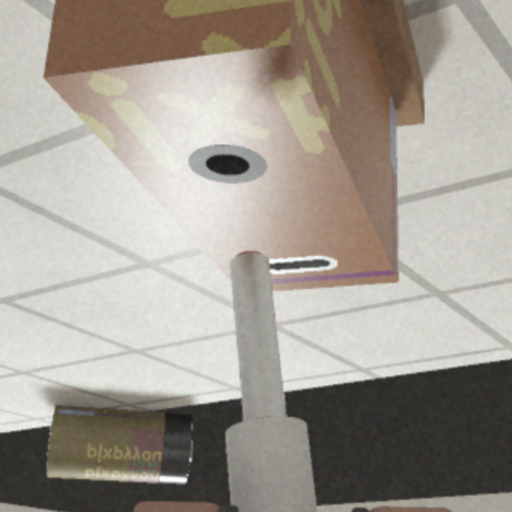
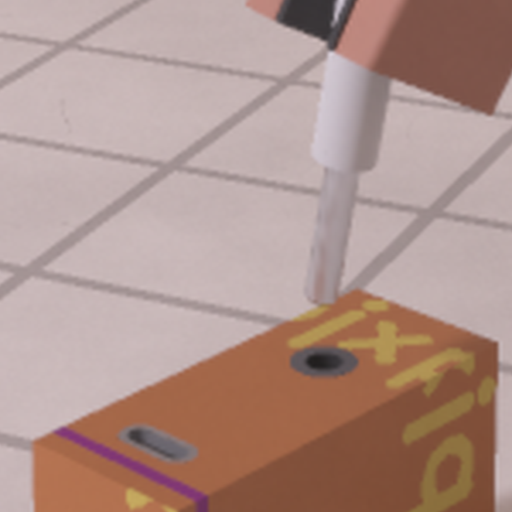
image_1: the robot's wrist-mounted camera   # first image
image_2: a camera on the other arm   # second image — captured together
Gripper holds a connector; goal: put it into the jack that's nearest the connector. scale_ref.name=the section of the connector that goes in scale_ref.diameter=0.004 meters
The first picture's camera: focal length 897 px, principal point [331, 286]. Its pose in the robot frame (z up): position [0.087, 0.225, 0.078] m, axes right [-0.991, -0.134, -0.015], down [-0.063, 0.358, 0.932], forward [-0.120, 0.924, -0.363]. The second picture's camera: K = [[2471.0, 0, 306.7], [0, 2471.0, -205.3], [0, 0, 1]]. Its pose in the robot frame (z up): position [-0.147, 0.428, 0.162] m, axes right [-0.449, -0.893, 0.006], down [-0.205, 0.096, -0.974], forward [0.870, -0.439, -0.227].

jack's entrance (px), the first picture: [227, 164]
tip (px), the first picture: [249, 257]
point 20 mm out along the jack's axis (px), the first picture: [215, 352]
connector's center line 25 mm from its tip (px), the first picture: [273, 505]
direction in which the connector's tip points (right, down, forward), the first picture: [-0.13, -0.89, 0.43]
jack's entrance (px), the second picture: [323, 361]
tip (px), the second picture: [320, 299]
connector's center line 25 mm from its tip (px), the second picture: [354, 100]
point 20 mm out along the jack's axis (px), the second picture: [325, 200]
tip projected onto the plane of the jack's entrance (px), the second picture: [319, 374]
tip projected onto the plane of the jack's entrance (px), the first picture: [253, 175]
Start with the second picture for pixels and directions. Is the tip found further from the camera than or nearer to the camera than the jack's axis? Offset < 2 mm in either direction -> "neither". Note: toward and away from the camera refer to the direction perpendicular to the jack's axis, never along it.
nearer
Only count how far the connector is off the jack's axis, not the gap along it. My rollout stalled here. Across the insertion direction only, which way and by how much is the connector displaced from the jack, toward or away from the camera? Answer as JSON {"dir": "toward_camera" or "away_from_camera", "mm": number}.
{"dir": "toward_camera", "mm": 3.3}
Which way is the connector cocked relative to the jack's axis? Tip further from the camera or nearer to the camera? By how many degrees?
further, 4 degrees
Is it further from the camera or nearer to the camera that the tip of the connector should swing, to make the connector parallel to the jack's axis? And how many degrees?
nearer, 4 degrees
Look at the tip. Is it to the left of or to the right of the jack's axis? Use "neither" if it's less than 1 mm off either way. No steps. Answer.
neither
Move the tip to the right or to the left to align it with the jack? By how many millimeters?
right, 0.5 mm
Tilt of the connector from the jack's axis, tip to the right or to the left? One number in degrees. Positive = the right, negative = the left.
-8
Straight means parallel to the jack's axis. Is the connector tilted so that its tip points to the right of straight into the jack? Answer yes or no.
no
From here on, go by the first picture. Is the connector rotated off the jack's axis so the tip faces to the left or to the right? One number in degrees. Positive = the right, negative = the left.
-8
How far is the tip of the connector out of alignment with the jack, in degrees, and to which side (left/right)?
8 degrees, left
